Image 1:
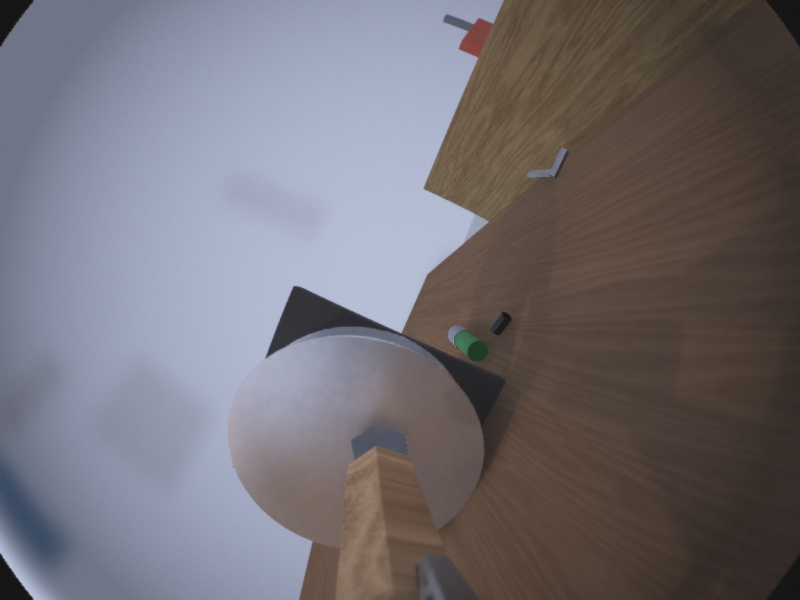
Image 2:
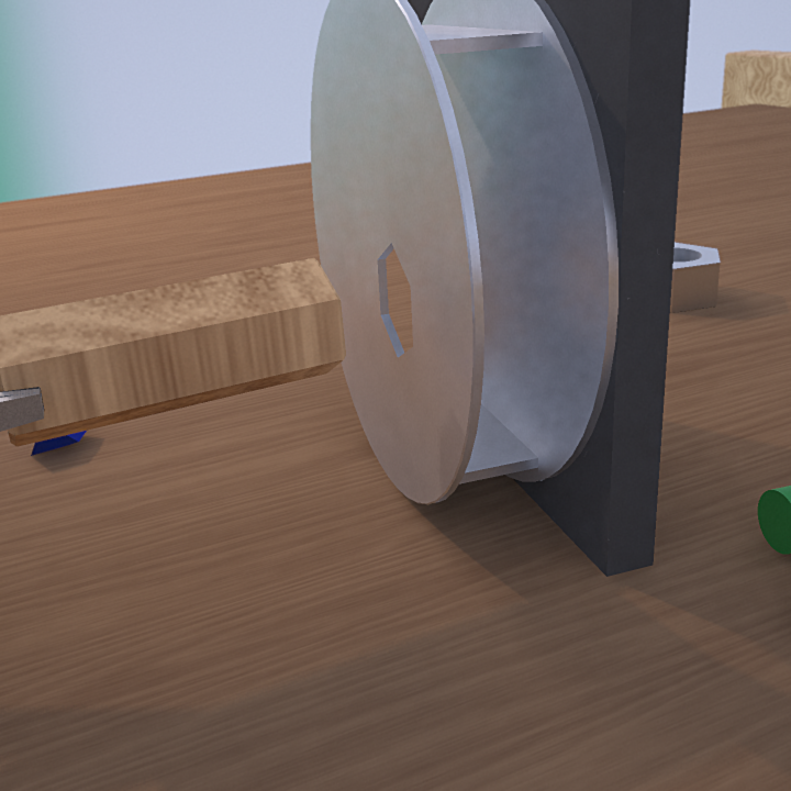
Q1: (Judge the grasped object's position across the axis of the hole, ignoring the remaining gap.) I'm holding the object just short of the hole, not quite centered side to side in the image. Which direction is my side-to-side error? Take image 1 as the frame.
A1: Rightward.
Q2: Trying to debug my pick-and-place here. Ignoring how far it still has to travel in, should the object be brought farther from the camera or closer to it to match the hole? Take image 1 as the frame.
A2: Closer
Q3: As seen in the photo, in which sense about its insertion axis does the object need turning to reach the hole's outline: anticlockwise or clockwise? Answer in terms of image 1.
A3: clockwise
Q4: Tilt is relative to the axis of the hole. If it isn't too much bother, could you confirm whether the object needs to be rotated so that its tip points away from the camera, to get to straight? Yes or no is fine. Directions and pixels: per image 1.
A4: No
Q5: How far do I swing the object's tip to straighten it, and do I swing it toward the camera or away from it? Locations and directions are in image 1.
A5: 7°, toward the camera
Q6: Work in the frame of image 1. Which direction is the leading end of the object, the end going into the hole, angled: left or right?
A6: left
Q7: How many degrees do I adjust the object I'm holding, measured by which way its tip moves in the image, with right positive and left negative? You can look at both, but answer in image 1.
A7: 3°
